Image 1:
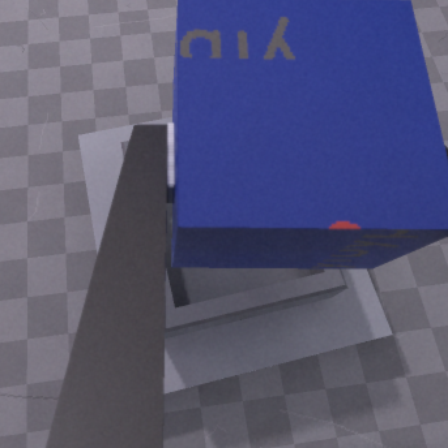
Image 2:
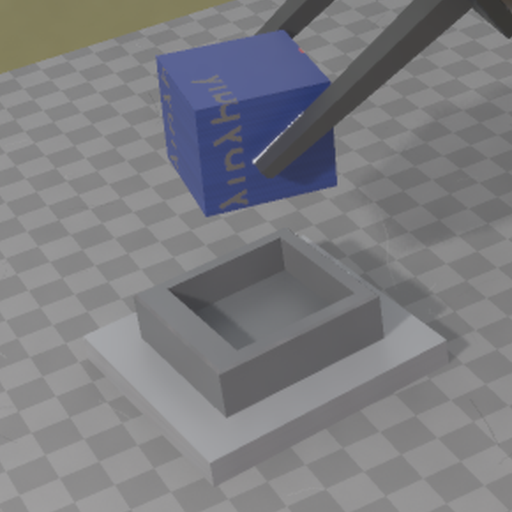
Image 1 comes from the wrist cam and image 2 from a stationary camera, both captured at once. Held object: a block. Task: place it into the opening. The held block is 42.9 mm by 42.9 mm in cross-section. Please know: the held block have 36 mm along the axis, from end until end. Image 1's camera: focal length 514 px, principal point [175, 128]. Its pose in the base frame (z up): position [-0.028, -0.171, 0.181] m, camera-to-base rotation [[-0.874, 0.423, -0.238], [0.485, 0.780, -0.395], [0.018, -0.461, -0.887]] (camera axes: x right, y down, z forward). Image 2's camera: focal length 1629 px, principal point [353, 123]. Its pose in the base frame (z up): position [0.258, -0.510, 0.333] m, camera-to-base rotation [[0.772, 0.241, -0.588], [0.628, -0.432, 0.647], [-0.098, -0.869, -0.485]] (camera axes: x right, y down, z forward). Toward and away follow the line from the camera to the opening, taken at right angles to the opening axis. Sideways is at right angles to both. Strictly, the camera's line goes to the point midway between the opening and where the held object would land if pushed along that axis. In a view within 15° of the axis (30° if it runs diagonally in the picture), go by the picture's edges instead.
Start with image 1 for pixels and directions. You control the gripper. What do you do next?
Swing the block's back end 3 degrees further from the camera, pivoting on its leading end. Twist it 13 degrees anticlockwise, as seen from its back end. Move the block 4.4 mm to the left and 2.1 mm further from the camera. Then push it straight in.
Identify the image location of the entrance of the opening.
[229, 216]
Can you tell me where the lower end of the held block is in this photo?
[265, 173]
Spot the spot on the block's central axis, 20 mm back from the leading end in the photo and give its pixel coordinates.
[284, 139]
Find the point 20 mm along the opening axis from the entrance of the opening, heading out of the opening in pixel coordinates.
[238, 193]
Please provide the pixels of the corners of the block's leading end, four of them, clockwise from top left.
[172, 90], [345, 93], [372, 269], [171, 267]
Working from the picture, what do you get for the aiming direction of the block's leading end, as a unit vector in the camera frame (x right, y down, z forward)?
[-0.03, 0.41, 0.91]
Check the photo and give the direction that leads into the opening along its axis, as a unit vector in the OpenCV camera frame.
[-0.02, 0.46, 0.89]
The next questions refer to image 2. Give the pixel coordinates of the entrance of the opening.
[259, 291]
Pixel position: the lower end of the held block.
[250, 171]
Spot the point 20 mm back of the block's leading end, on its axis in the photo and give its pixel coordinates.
[245, 115]
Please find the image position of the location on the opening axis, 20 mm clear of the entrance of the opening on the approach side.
[252, 240]
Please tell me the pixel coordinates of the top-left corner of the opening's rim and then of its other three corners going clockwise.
[167, 289], [280, 237], [355, 293], [237, 350]
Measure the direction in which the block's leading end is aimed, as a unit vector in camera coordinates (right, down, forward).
[0.05, 0.89, 0.46]
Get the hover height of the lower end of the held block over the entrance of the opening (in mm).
43.5
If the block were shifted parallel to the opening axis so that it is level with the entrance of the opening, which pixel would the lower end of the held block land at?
[267, 283]
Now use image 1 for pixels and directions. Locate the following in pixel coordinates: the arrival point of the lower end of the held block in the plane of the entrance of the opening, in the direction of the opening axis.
[240, 227]
